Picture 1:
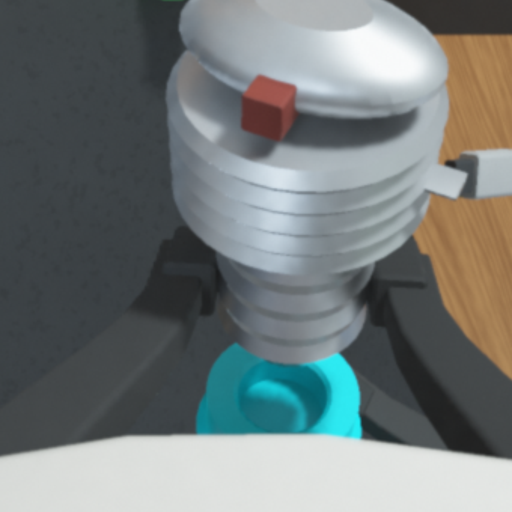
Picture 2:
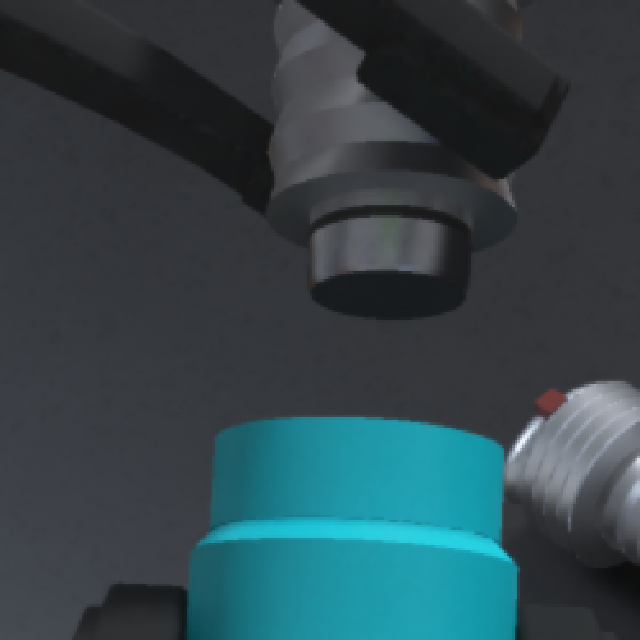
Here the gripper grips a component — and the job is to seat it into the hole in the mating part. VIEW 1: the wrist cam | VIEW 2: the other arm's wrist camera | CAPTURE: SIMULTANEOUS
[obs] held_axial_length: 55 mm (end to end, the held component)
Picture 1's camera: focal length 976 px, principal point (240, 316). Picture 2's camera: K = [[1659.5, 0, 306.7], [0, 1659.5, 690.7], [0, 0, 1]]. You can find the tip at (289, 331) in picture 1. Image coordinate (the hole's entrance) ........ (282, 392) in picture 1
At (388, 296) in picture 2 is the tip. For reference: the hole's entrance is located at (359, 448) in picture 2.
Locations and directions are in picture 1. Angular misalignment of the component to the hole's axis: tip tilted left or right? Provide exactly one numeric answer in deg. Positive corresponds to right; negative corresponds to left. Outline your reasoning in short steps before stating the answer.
Tip at (289, 331)
50 mm back along its center line: (310, 45)
If it were straight, that would be at (327, 46)
The difference has a component of 17.0 px left
At about 9.42 px/mm, that's 17.0 / 9.42 = 1.8 mm
Its rear end leans asin(1.8 / 50) = 2° that way, so its tip points right
Answer: +2
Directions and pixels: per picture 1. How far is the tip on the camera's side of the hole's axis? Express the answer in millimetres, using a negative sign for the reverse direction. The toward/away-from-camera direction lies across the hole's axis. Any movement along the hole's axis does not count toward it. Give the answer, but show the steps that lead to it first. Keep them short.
Picture 1: tip at (289, 331), hole at (282, 392)
Picture 2: tip at (388, 296), hole at (359, 448)
Let g be the gap along the axis, d the offset away from picture 1's camera, and s the offset to the right in picture 1
s ≈ -0.2 mm
In picture 1 it looks 8.9 mm out along the axis: 0.56 g + 0.83 d = 8.9
In picture 2 it looks 12.7 mm out along the axis: 0.98 g - 0.06 d + 0.18 s = 12.7
Solving: g = 13.1 mm, d = 1.9 mm
Answer: -1.9
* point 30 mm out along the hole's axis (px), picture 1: (300, 265)
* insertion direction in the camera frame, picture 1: [-0.04, 0.62, 0.78]
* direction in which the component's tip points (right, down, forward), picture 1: [-0.01, 0.62, 0.78]
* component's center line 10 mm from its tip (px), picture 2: (392, 179)
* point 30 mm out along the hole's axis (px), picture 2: (378, 92)
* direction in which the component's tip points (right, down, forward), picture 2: [-0.04, 1.00, -0.08]
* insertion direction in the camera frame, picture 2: [-0.05, 1.00, -0.05]
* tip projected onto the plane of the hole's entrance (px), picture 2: (380, 451)
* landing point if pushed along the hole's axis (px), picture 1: (282, 382)
